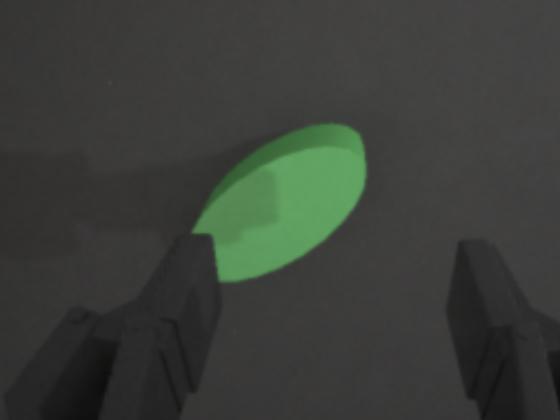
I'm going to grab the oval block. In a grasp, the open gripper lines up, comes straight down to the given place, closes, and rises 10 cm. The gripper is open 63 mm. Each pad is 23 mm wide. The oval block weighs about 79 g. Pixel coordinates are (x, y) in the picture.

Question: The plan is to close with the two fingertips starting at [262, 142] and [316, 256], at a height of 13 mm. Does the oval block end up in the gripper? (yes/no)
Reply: yes
